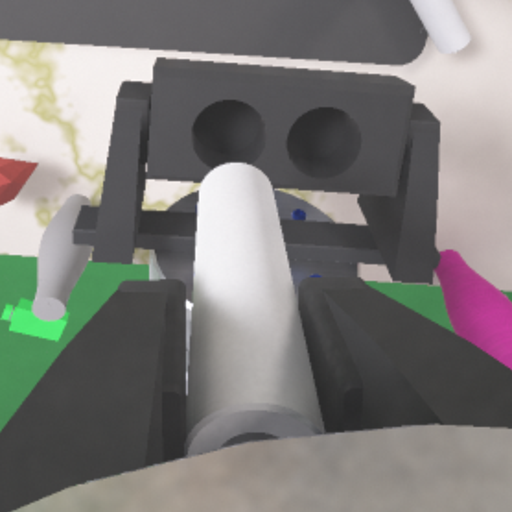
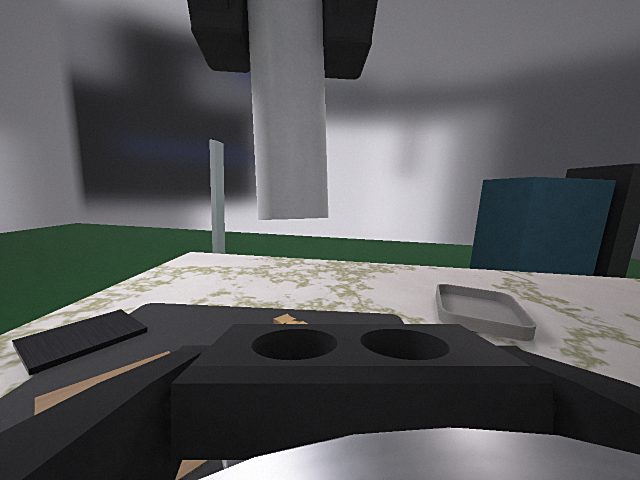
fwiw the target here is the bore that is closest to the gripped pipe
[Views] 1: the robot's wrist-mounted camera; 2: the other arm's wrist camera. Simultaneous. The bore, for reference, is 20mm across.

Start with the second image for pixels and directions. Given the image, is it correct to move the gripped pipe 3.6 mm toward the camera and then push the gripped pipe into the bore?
No. That move goes the wrong way. Swing the gripped pipe's tail end 2 degrees right and 5 degrees away from the camera, pivoting on its leading end. Shift the gripped pipe 3.6 mm away from the camera. Then guide it straight in.
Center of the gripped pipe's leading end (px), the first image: (236, 196)
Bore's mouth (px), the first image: (228, 136)
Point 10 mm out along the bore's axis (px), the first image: (231, 149)
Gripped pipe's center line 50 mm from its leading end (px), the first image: (252, 416)
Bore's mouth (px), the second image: (295, 342)
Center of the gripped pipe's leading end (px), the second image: (293, 218)
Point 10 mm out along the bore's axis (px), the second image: (295, 299)
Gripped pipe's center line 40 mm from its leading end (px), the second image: (286, 30)
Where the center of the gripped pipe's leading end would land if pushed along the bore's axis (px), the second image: (293, 347)
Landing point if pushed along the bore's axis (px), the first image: (227, 149)

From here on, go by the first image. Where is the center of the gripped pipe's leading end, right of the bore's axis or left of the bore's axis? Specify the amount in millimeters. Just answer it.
Left, 1.0 mm

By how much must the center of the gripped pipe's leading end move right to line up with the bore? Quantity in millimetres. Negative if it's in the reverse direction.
1.0

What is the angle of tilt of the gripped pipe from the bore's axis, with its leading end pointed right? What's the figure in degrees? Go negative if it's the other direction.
3
